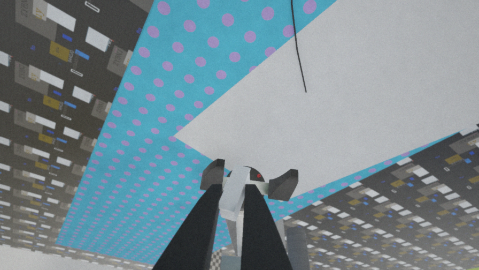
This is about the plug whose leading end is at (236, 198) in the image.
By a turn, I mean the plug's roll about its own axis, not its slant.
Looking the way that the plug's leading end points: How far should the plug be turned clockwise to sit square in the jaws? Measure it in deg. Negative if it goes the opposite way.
-17
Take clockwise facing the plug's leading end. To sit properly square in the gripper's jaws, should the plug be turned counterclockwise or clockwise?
clockwise
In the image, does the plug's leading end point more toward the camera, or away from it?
away
